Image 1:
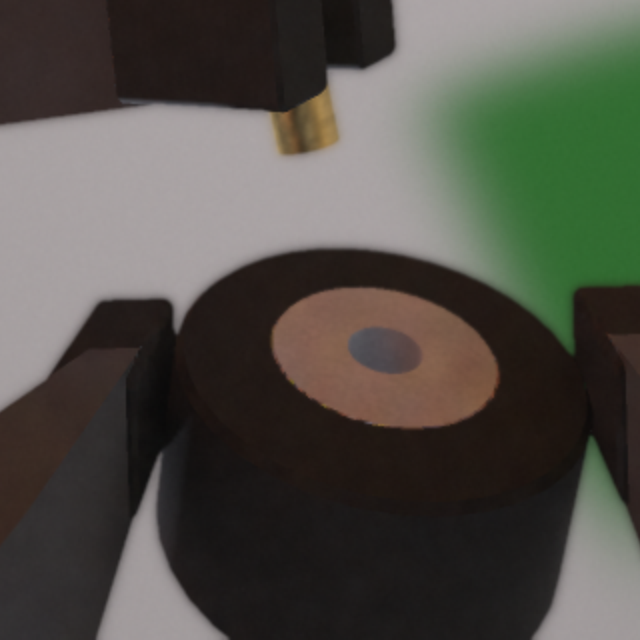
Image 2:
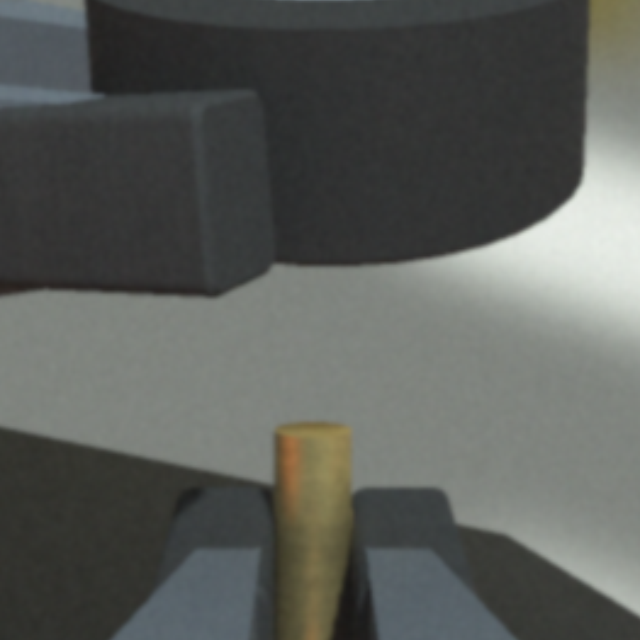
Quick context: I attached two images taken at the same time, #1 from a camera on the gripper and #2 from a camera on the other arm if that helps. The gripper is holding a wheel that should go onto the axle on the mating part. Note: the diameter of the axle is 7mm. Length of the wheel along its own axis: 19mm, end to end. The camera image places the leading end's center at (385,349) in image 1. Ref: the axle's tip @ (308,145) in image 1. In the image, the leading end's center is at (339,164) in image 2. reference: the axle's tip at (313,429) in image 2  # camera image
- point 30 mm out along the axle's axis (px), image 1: (364,416)
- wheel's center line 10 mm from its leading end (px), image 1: (371,431)
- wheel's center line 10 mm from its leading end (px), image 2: (337,63)
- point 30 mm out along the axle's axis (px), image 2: (313,97)
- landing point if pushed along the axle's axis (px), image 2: (340,423)
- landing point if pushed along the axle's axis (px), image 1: (341,136)

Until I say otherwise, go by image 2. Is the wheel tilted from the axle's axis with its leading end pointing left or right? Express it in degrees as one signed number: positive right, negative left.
1

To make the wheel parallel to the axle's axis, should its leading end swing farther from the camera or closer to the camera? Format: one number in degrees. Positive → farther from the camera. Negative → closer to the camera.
-22

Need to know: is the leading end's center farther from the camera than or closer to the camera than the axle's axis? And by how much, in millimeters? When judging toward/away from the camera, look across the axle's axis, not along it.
3 mm farther

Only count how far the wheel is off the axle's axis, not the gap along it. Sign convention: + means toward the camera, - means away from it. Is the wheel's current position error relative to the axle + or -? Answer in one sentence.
The error is -.

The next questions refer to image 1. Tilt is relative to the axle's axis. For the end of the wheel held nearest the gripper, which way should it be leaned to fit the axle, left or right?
right

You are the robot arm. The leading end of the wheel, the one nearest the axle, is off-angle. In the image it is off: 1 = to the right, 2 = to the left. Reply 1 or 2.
1

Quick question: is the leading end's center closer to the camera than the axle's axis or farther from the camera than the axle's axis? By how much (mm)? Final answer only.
1 mm farther
